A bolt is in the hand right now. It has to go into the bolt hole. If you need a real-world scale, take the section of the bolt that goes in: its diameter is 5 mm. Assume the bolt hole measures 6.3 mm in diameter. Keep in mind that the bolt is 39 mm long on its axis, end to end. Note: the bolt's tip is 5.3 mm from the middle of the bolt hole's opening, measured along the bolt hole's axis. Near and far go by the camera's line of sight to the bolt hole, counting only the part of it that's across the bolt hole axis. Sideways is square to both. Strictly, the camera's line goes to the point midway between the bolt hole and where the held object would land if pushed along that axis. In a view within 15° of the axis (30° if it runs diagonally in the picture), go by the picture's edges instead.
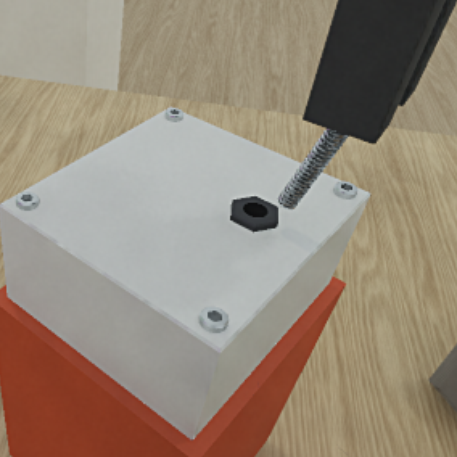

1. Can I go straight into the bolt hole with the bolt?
Not yet. Tilt the bolt's top 13° left and 4° away from the camera, pivoting on its lower end. Move the bolt 6.5 mm left and 1.4 mm away from the camera. Then slide it straight in.
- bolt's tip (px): [286, 203]
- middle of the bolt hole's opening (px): [255, 209]
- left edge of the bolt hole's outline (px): [243, 206]
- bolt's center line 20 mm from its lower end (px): [331, 140]
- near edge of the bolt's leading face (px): [284, 209]
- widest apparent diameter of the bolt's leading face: 20 px
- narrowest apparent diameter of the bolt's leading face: 12 px
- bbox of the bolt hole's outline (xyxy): [243, 202, 267, 217]
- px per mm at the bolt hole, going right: 4.0
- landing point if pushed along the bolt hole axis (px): [280, 220]
